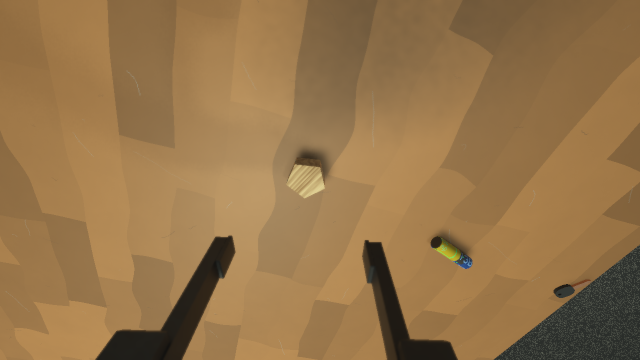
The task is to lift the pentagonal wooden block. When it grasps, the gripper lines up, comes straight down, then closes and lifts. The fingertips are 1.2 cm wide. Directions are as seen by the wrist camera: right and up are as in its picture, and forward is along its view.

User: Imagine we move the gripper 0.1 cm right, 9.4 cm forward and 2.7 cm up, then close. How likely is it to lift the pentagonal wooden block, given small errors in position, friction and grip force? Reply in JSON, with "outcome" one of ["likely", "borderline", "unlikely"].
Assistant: {"outcome": "borderline"}

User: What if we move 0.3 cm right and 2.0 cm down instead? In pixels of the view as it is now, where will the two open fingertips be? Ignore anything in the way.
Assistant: [240, 282] and [369, 286]

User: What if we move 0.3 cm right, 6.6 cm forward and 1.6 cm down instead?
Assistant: [267, 240] and [351, 243]
